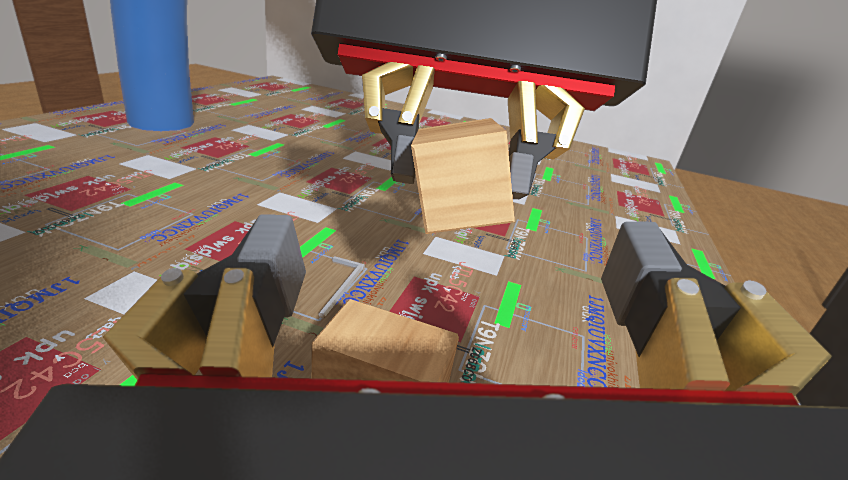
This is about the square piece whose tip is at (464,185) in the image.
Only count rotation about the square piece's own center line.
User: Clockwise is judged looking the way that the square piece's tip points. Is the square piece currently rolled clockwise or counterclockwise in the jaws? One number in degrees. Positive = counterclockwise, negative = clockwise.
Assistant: -17
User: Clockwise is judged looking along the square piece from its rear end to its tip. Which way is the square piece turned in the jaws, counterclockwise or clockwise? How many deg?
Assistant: 17 deg clockwise
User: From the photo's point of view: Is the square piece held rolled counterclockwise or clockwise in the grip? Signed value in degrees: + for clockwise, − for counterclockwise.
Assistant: -17
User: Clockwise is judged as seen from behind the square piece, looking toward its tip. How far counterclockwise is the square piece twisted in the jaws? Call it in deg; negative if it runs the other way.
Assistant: -17
